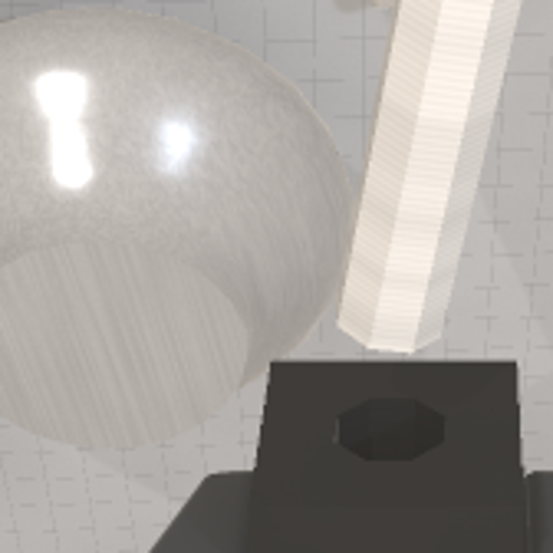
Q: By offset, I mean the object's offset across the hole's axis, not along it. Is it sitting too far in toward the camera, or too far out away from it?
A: Too far in toward the camera
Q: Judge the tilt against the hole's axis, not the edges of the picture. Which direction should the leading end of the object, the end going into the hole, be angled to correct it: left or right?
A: right
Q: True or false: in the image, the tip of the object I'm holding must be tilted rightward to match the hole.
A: True
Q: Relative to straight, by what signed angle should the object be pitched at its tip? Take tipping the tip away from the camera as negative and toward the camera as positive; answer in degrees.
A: +7°
